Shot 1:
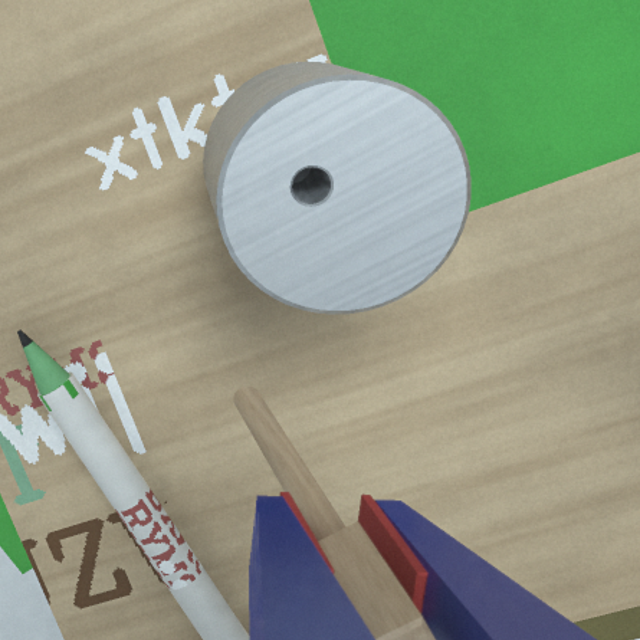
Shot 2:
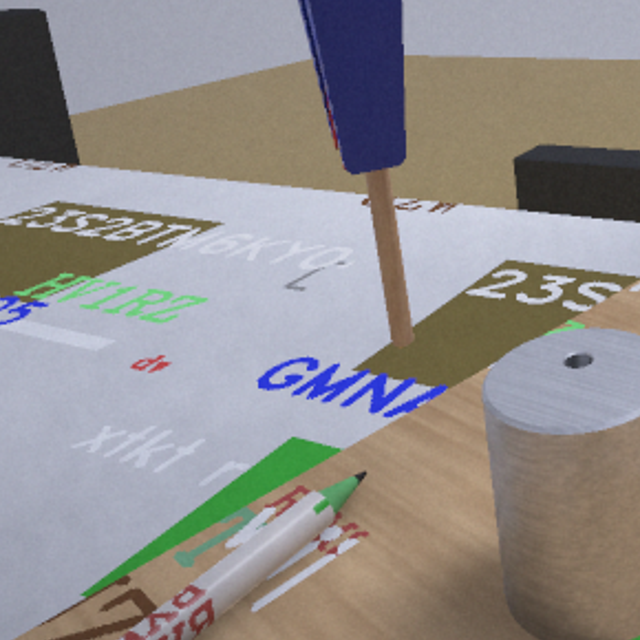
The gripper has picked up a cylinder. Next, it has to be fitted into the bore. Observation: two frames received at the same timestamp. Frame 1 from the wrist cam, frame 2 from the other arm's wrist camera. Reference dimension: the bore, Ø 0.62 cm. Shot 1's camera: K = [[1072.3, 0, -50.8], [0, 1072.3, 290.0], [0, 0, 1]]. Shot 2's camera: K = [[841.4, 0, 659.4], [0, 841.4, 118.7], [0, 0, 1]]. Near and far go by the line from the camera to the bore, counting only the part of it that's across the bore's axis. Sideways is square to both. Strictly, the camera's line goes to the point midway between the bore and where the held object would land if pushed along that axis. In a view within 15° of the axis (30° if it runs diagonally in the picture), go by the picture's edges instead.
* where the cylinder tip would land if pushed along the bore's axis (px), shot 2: (409, 387)
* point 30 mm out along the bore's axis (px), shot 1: (342, 218)
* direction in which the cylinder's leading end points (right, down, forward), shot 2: [0.01, 0.93, 0.37]
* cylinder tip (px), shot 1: (246, 397)
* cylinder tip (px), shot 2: (403, 341)
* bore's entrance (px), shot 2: (578, 359)
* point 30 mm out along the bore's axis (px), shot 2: (567, 229)
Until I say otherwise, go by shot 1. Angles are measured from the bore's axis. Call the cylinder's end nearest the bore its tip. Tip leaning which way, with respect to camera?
Toward the camera.
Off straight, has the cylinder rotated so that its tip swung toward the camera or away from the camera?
Toward the camera
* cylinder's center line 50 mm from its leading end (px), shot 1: (340, 552)
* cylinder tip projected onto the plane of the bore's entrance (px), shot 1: (241, 376)
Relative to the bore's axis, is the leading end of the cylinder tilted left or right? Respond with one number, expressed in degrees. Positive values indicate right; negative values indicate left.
-6
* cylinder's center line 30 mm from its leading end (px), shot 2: (383, 211)
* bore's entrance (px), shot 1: (311, 186)
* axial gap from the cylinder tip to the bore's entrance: 11 mm
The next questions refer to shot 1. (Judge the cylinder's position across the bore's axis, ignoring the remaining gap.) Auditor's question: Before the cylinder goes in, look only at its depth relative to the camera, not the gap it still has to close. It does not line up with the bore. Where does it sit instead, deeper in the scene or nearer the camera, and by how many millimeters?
Deeper in the scene, 26 mm
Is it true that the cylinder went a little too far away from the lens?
Yes
